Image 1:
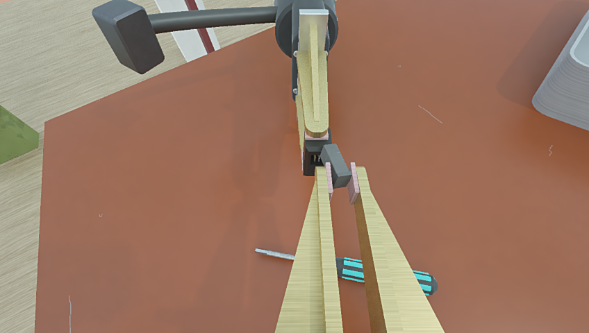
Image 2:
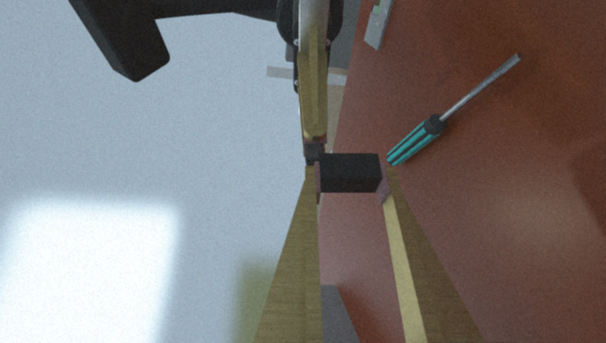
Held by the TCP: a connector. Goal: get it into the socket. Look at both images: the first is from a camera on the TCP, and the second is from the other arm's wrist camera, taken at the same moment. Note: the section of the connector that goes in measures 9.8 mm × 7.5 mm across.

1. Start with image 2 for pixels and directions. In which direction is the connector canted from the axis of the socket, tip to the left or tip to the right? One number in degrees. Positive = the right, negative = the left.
+3
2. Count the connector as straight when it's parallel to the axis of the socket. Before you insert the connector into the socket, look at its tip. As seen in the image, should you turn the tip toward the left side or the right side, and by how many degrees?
The left side, 3 degrees
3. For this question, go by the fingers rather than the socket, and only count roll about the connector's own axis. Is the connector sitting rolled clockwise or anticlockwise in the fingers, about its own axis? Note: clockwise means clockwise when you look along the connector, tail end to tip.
Clockwise
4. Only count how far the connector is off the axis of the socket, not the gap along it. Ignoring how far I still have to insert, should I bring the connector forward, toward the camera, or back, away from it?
I should bring it forward.
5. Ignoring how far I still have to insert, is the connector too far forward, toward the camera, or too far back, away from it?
It's too far back.
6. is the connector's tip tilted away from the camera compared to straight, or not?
no
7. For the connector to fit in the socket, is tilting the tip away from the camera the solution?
Yes
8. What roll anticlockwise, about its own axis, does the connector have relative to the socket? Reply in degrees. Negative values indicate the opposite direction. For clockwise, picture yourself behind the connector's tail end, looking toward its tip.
-8
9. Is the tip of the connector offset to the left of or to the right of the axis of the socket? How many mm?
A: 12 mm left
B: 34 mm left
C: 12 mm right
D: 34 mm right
A
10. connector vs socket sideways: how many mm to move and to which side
12 mm, right
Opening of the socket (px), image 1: [317, 160]
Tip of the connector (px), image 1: [327, 149]
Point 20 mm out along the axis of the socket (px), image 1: [319, 189]
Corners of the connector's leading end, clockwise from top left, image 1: [323, 144], [336, 143], [331, 154], [319, 156]
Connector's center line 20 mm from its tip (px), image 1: [341, 179]
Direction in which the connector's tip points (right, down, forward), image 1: [-0.27, -0.79, 0.55]
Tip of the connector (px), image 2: [314, 162]
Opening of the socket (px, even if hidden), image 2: [336, 159]
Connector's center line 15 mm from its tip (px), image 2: [313, 145]
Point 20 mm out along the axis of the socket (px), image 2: [333, 130]
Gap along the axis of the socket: 1 mm
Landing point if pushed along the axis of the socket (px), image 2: [314, 164]
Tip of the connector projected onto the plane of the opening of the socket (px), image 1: [327, 148]
